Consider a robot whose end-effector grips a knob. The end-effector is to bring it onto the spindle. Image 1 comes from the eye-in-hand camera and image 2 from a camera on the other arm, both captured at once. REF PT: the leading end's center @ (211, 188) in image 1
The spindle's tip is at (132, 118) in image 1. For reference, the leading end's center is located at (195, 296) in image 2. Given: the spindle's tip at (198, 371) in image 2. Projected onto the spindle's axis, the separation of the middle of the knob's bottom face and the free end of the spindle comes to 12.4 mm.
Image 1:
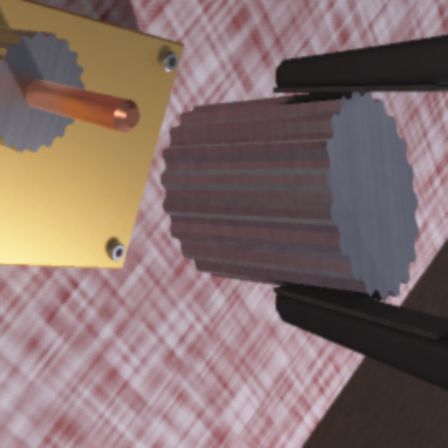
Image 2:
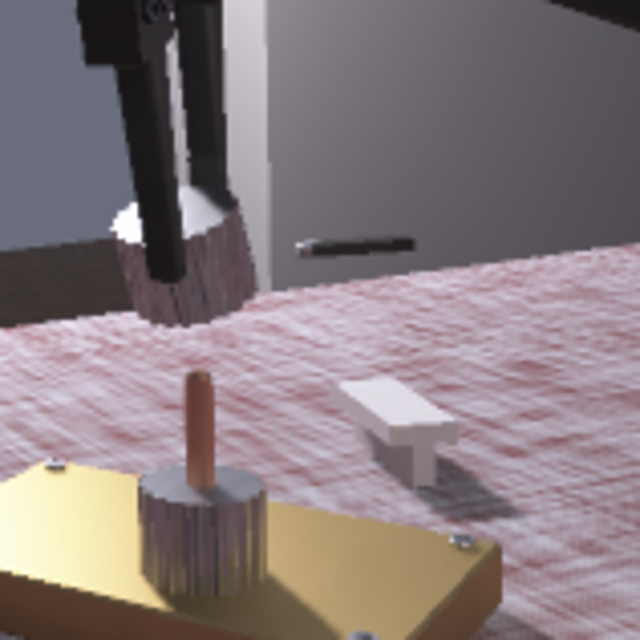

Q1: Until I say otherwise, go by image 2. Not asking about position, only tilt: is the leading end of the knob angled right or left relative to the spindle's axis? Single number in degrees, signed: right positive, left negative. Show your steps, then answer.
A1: Leading end at (195, 296)
10 mm back along its center line: (183, 250)
If it were straight, that would be at (194, 244)
The difference has a component of 10.9 px left
At about 5.53 px/mm, that's 10.9 / 5.53 = 2.0 mm
Its rear end leans asin(2.0 / 10) = 12° that way, so its leading end points right
Final answer: +12
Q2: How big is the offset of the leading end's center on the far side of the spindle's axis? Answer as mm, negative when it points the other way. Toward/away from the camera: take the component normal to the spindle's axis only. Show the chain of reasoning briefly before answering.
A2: Image 2: leading end at (195, 296), spindle at (198, 371)
Image 1: leading end at (211, 188), spindle at (132, 118)
Let g be the gap along the axis, d the offset away from image 2's camera, and s the offset to the right in image 2
s ≈ -0.1 mm
In image 2 it looks 14.0 mm out along the axis: 0.96 g + 0.27 d = 14.0
In image 1 it looks 6.7 mm across the axis (down is positive): 0.88 d + 0.48 s = 6.7
Solving: g = 12.4 mm, d = 7.7 mm
Final answer: +7.7
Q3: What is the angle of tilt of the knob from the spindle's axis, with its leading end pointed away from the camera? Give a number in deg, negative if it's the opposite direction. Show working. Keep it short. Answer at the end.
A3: If it were straight, the knob would be seen about 77° from end-on
It's seen about 63° from end-on
Its rear end leans 77 - 63 = 14° toward the camera, so its leading end points away from the camera
Final answer: +14
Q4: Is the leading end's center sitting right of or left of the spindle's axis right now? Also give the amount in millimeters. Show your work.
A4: Leading end at (195, 296), spindle at (198, 371)
Gap along the axis ≈ 12.4 mm
Pushed straight on, it lands at (197, 360)
Its miss has a component of 0.6 px left
Scale that way ≈ 5.53 px/mm
Offset = 0.6 / 5.53 = 0.1 mm
Final answer: Left, 0.1 mm
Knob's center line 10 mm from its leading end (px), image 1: (296, 190)
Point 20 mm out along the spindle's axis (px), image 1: (269, 153)
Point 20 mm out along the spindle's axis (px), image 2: (195, 265)
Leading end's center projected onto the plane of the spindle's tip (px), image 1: (136, 163)
